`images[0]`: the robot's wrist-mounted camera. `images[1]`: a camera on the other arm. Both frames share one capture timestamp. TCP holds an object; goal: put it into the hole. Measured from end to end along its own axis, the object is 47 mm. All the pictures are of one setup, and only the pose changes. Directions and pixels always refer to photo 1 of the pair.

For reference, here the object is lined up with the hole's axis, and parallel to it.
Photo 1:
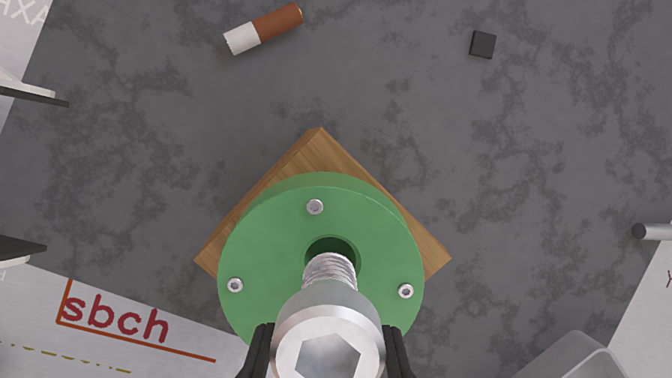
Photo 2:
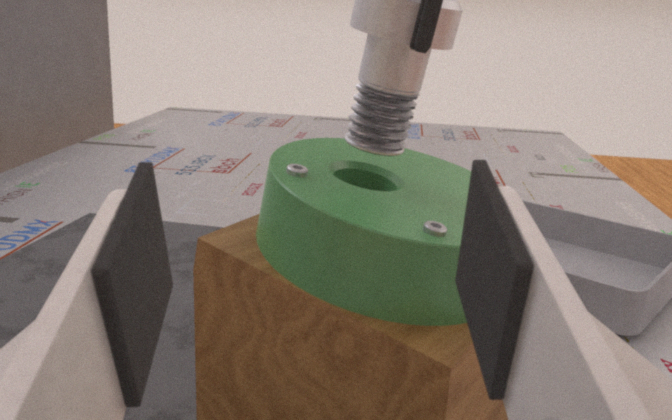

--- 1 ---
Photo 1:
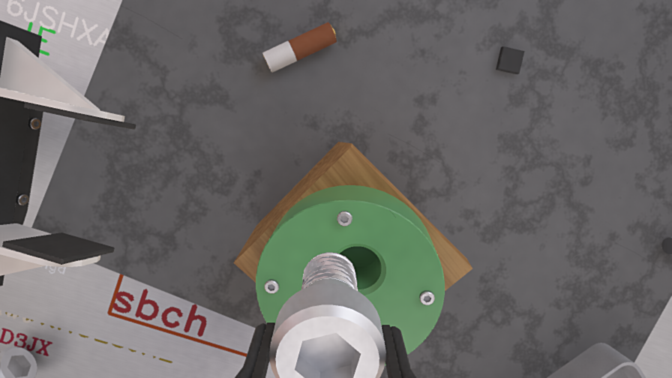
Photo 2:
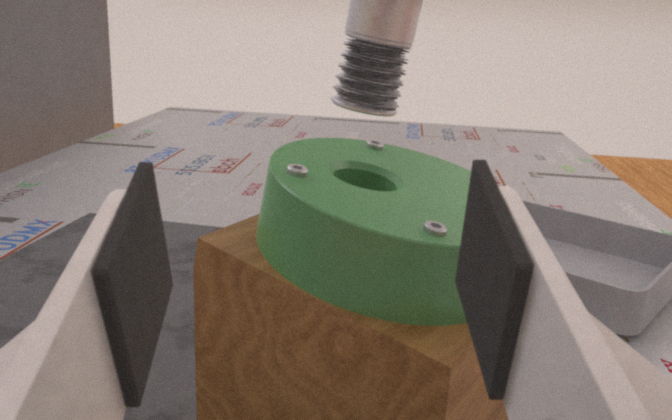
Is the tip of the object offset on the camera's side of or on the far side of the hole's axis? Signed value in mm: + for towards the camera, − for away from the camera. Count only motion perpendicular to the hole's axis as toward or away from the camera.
8.6
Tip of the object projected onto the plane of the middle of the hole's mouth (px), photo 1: (334, 249)
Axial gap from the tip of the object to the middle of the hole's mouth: 24.0 mm

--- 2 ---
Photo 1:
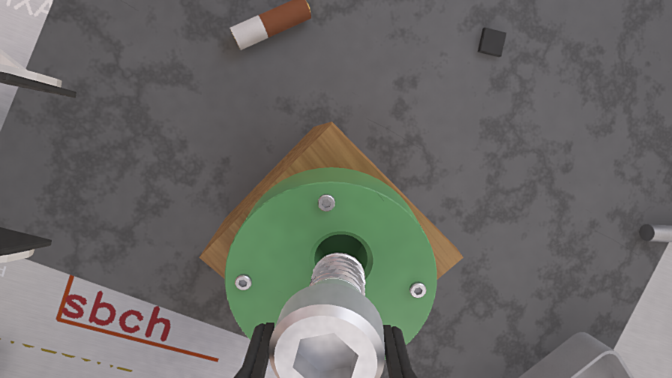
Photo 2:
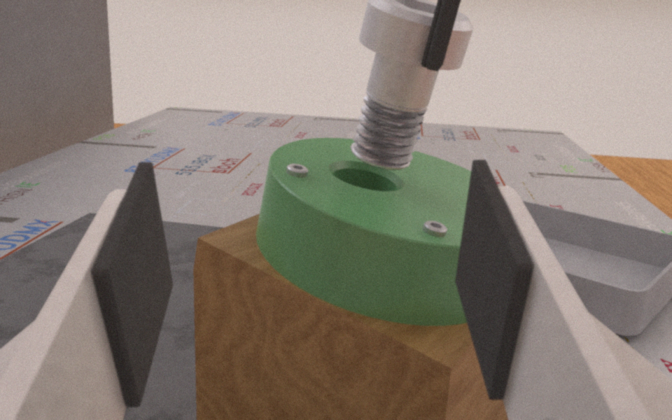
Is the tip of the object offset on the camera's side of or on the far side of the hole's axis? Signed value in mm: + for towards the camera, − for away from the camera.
-2.7
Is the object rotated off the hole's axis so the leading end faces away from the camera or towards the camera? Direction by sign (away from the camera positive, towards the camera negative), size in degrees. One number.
0
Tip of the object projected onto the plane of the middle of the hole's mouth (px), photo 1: (339, 267)
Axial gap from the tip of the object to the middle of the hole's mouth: 6.9 mm

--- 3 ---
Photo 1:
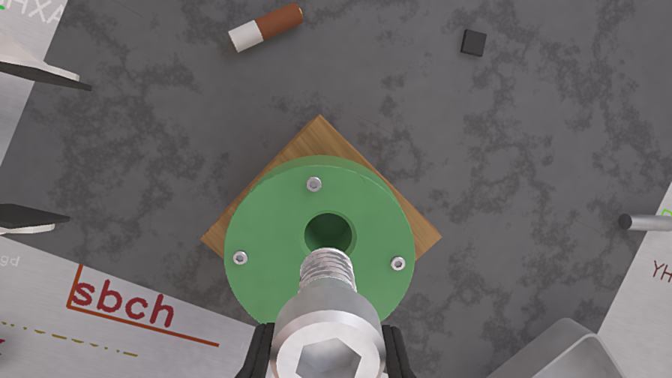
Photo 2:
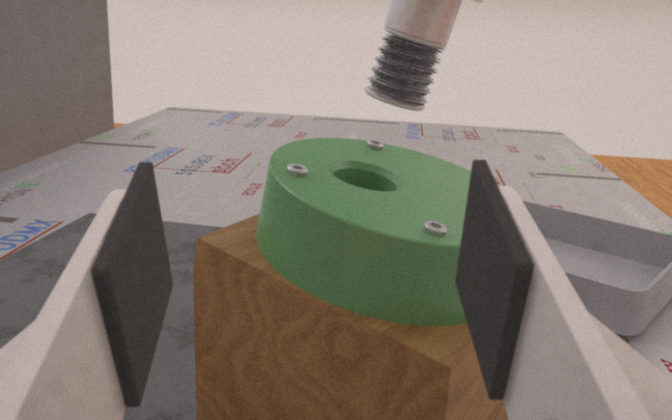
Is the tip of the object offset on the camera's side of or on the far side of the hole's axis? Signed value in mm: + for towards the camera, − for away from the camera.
-2.9
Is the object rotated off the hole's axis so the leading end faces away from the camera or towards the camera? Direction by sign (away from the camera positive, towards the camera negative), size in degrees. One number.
-5
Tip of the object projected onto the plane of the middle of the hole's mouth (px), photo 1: (328, 243)
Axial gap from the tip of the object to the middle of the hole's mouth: 25.2 mm
